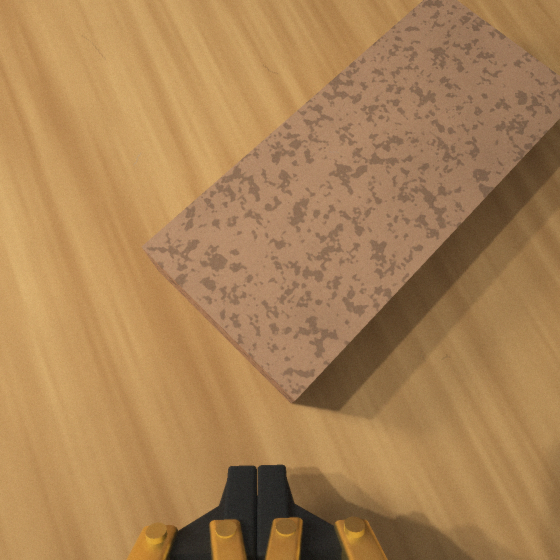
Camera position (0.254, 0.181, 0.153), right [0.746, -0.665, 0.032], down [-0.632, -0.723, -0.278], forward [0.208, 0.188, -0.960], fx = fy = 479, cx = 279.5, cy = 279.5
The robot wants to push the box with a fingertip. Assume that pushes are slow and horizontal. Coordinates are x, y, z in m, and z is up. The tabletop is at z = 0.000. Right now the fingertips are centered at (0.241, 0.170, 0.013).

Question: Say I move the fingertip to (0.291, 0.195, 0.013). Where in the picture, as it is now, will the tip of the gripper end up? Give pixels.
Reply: (328, 297)

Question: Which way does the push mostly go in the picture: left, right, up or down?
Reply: up

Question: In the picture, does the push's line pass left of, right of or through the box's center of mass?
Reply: Through it

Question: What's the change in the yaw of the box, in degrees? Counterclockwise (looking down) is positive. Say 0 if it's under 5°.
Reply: 0
